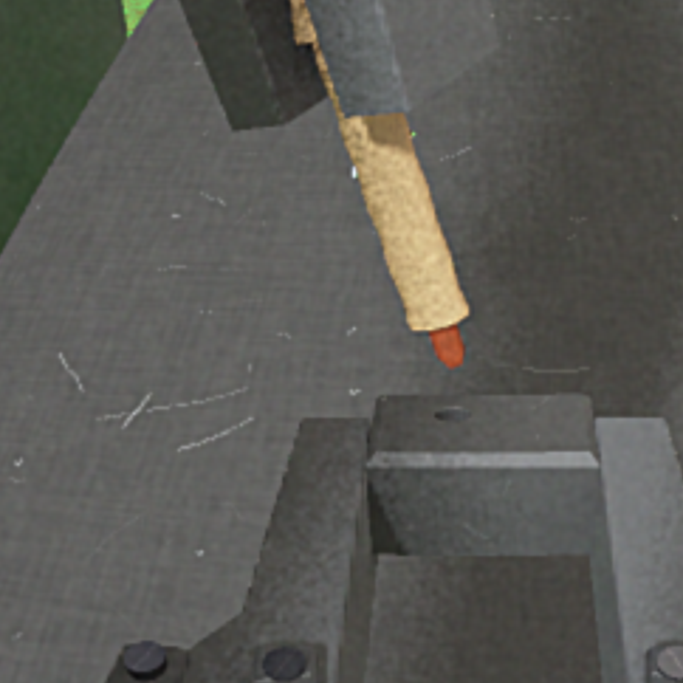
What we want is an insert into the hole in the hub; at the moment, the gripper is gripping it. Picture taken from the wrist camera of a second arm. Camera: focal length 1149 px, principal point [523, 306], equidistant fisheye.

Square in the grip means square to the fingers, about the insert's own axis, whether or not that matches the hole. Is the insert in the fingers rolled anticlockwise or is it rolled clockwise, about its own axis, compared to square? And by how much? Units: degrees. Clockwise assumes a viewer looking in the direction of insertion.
Unclear from this view: probably between 1° clockwise and 41° anticlockwise. I'd look again from closer, or from another side.
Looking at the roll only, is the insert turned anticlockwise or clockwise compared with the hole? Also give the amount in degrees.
Unclear from this view: probably between 23° clockwise and 20° anticlockwise. I'd look again from closer, or from another side.
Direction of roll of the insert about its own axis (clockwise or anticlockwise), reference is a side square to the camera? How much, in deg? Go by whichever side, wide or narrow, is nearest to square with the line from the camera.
Unclear from this view: probably between 32° clockwise and 10° anticlockwise. A closer look or another angle would help.
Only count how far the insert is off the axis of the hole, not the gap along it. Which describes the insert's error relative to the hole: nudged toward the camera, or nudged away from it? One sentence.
It's nudged away from the camera.
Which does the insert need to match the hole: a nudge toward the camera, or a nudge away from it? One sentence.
It needs a nudge toward the camera.
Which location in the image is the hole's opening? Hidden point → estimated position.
[453, 414]
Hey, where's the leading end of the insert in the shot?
[455, 364]
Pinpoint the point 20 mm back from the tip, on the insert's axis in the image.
[411, 238]
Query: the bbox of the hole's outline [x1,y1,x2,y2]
[436, 408, 470, 420]
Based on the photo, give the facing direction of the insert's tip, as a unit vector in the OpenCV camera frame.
[0.26, 0.86, 0.45]
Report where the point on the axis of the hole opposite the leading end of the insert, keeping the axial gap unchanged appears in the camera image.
[452, 387]
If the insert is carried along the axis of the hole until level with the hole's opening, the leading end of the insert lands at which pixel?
[455, 391]
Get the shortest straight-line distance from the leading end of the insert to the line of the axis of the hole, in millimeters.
6.3
